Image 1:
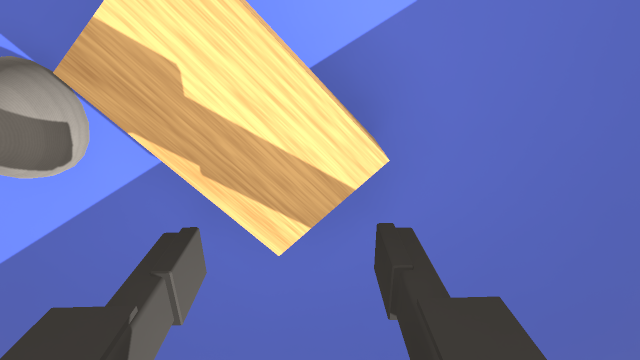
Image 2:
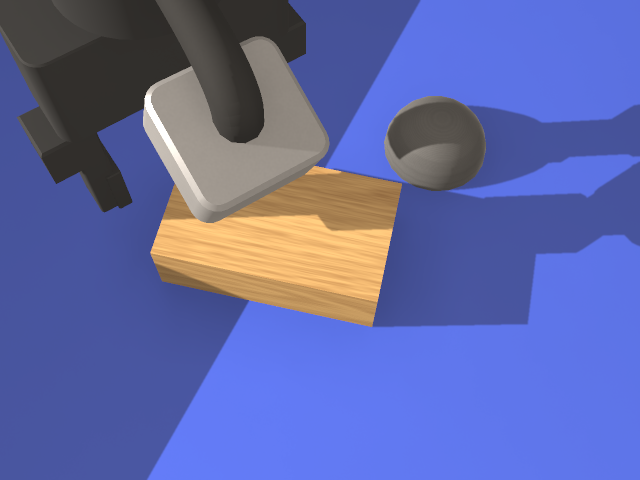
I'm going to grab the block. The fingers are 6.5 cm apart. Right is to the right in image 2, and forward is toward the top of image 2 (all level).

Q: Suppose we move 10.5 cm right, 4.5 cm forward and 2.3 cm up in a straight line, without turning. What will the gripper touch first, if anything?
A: Nothing
